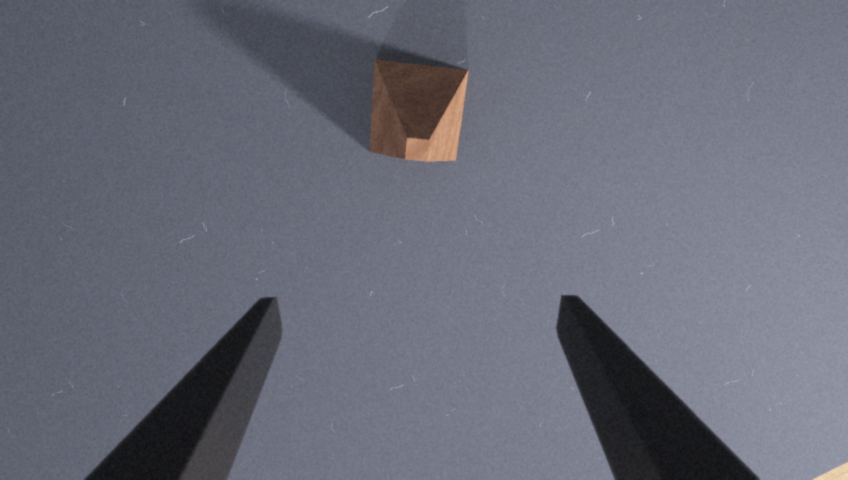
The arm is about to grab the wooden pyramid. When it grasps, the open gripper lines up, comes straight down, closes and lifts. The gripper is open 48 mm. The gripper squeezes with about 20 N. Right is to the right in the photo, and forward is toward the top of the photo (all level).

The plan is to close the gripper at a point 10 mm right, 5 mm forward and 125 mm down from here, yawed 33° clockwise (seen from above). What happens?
A finger catches its edge, and pushes it aside.
